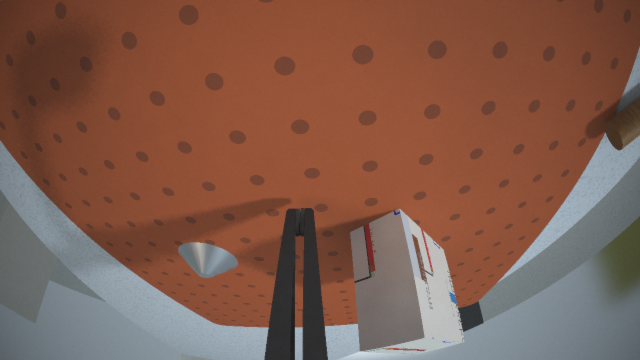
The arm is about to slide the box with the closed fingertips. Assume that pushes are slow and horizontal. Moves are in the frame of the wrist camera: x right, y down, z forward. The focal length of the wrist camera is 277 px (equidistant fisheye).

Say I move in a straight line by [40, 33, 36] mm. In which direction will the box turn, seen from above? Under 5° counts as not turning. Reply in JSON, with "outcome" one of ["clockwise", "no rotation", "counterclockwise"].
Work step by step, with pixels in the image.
The push goes from [300, 210] to [364, 252].
In the image, it goes mostly right.
The center of mass is at [412, 291]. Projected to the push's height, it's at [405, 254].
The push's line passes below the center of mass.
Pushing right, below the center of mass, turns it counterclockwise.
Answer: {"outcome": "counterclockwise"}

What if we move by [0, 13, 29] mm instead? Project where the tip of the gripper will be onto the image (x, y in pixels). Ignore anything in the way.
[303, 225]
